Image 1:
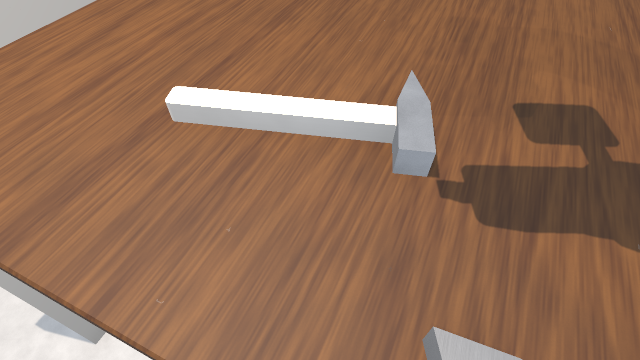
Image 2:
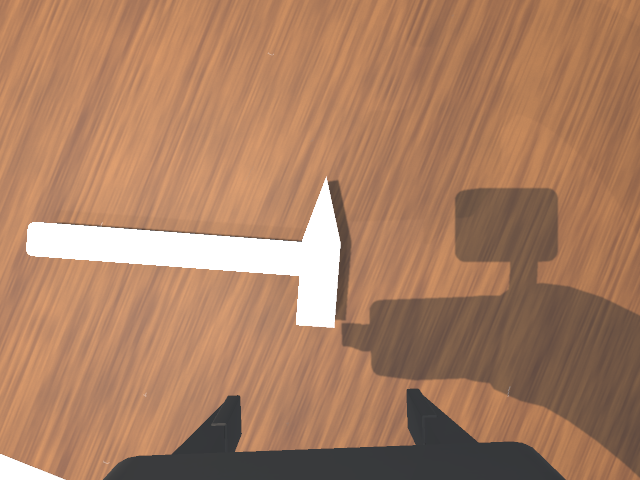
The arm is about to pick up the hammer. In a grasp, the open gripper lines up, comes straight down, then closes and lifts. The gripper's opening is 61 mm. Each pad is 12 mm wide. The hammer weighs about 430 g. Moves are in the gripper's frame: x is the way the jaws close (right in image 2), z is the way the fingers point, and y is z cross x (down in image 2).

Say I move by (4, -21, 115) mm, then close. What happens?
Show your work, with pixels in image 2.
Open fingertips: (280, 304) and (372, 301)
Their height above the table: 21 mm
Way in: clear.
The fingers overlap it by 4 mm from their tips.
Width at the pads: 25 mm
Once gripped, the pads press on it head-on.
Weight: about 430 g
Center of mass: (302, 263), 27 mm horizontally from the middle of where it's gripped
The pads can hold that.
Answer: It's held firmly, and lifts cleanly.

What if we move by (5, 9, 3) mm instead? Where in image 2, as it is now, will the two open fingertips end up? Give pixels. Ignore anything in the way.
(257, 435) and (419, 429)

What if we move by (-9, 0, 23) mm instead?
(231, 390) and (373, 385)

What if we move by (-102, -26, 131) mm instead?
(130, 299) and (217, 296)

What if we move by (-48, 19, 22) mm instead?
(138, 439) and (282, 434)

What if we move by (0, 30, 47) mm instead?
(262, 433) and (387, 428)

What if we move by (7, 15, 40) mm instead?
(275, 408) and (404, 403)

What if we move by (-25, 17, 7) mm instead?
(181, 452) and (340, 446)
